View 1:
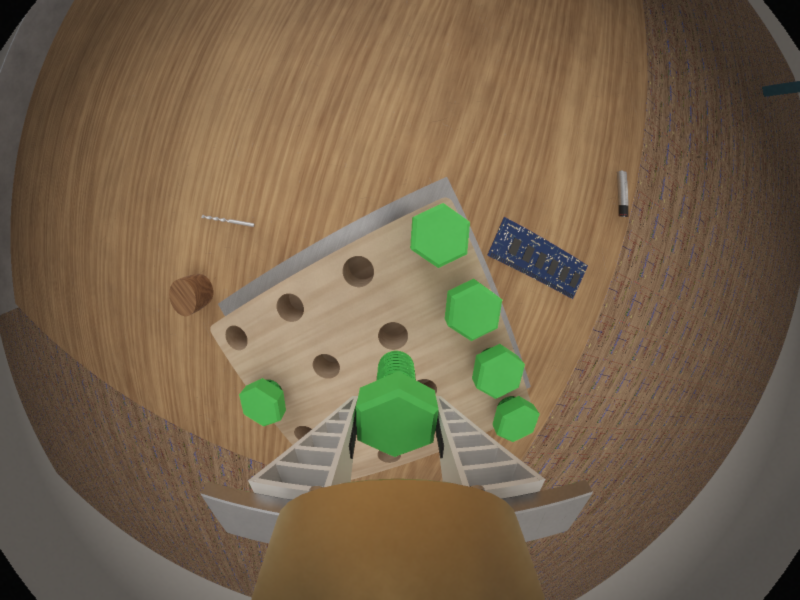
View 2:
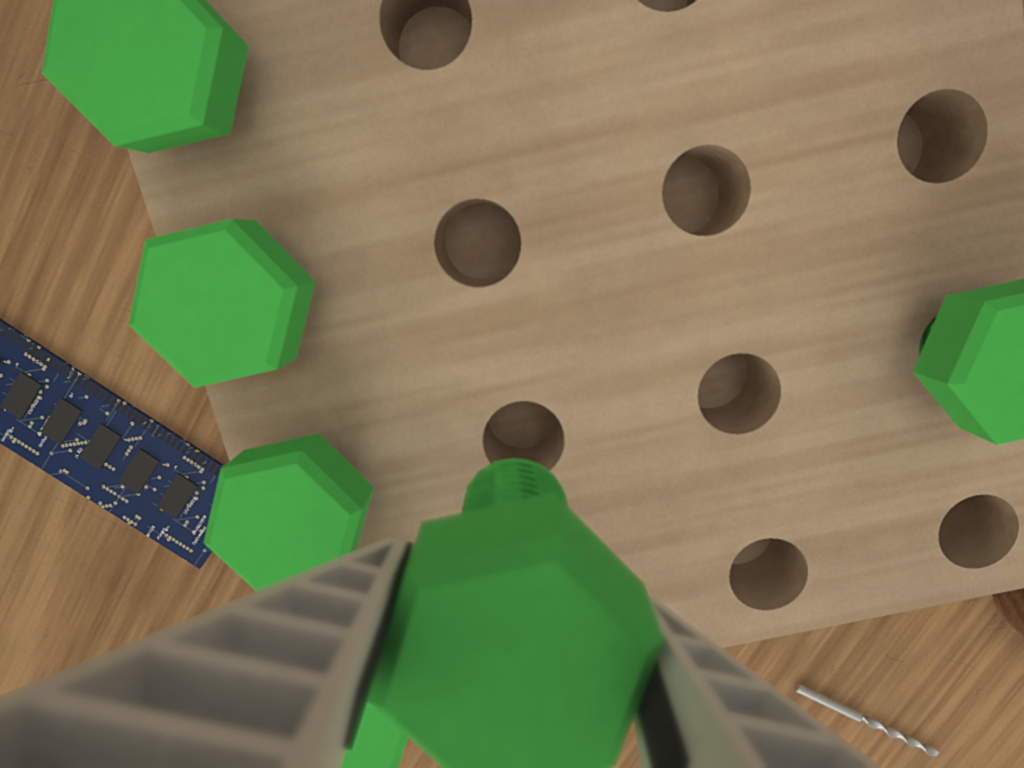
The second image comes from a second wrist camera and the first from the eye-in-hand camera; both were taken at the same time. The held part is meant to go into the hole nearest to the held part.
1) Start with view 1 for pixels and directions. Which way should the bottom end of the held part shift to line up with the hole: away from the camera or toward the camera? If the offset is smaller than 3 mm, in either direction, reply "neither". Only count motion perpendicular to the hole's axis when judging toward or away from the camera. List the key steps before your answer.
View 1: tip at (396, 366), hole at (393, 336)
View 2: tip at (515, 505), hole at (523, 440)
Let g be the gap along the axis, d the offset away from view 1's camera, and s the offset to the right in view 1
s ≈ 2.0 mm
In view 1 it looks 16.2 mm out along the axis: 0.39 g + 0.92 d - 0.01 s = 16.2
In view 2 it looks 12.2 mm out along the axis: 0.29 g - 0.92 d - 0.27 s = 12.2
Solving: g = 42.6 mm, d = -0.4 mm
Answer: neither
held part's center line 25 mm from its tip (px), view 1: (396, 391)
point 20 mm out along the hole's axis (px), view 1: (392, 348)
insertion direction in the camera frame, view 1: [-0.01, -0.27, 0.96]
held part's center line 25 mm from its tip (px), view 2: (515, 568)
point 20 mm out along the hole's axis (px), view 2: (524, 467)
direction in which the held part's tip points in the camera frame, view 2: [0.00, -0.21, 0.98]
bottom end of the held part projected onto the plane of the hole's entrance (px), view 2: (515, 439)
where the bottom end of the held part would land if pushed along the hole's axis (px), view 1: (396, 336)
